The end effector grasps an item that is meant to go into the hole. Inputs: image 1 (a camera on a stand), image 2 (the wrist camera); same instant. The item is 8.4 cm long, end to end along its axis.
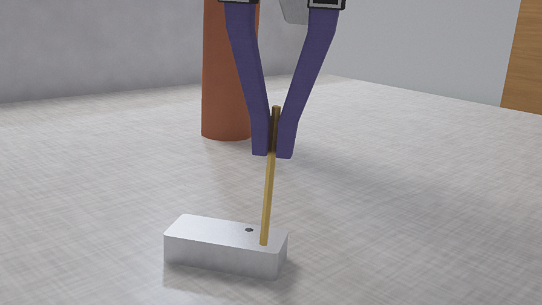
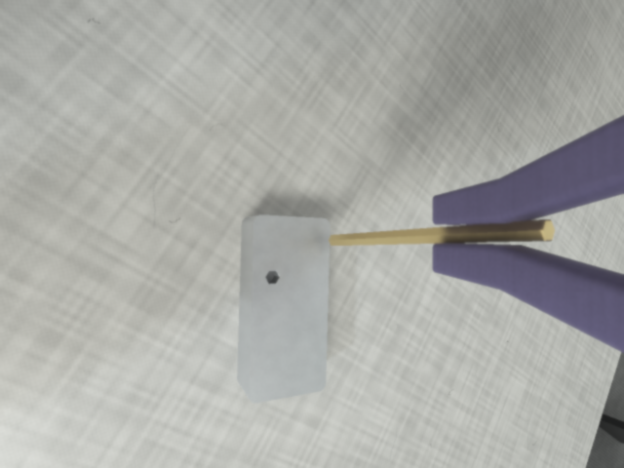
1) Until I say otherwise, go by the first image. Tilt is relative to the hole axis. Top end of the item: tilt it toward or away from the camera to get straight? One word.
away
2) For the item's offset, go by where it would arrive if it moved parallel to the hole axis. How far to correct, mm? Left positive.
9.2 mm
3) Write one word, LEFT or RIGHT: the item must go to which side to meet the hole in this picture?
LEFT
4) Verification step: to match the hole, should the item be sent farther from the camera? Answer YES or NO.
YES
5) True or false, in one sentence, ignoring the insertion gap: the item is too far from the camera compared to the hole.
False, it is not too far from the camera.
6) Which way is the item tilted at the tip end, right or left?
Left
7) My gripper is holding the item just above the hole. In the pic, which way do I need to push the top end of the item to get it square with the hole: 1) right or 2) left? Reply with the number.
2
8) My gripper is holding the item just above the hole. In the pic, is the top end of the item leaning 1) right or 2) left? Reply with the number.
1
